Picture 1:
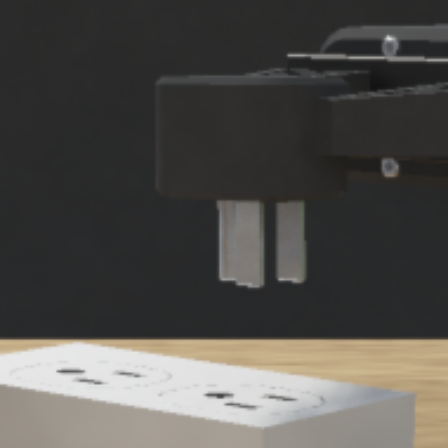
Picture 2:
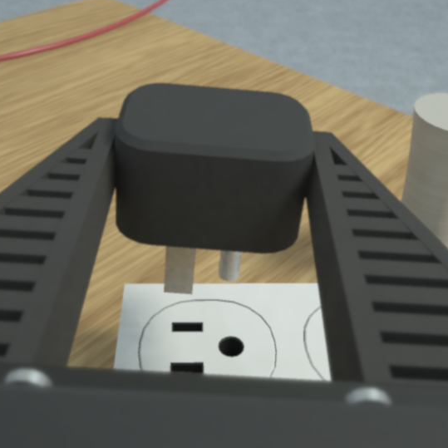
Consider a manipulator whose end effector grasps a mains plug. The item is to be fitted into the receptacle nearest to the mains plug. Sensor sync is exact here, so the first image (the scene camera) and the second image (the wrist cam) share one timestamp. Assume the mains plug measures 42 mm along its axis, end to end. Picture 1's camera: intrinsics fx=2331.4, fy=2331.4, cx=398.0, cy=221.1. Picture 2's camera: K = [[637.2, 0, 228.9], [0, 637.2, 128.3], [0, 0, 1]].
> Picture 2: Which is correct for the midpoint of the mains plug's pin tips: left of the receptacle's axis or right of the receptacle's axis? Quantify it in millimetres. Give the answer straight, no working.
left, 1.9 mm
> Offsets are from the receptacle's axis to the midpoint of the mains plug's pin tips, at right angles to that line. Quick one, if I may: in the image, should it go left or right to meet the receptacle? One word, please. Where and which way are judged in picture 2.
right
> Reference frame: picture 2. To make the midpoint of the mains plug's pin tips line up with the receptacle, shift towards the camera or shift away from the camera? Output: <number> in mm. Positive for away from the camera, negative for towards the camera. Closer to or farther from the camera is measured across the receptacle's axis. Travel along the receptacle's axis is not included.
+0.2
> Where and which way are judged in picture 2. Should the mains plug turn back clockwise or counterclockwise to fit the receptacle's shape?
counterclockwise
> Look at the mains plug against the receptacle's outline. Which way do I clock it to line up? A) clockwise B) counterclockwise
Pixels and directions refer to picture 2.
B
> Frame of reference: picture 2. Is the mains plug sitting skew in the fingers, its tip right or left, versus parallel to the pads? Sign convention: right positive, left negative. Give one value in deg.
-1
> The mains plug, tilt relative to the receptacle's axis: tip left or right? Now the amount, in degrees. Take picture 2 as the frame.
left, 2°
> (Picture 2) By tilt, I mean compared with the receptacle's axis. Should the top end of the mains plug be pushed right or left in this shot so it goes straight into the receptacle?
Left.
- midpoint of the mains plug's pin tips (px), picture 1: [252, 281]
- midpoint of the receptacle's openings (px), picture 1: [241, 398]
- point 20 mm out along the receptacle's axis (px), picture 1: [243, 303]
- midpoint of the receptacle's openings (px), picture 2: [207, 346]
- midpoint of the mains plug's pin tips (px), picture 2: [202, 273]
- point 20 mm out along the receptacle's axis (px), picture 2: [210, 288]
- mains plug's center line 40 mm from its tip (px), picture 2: [216, 124]
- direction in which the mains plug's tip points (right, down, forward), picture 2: [-0.09, 0.86, 0.51]
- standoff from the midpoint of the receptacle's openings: 24.6 mm
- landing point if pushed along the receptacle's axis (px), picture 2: [200, 347]
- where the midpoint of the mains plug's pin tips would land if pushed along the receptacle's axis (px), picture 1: [249, 399]
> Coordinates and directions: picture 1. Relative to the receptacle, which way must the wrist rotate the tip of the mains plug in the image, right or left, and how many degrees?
Left, 2 degrees
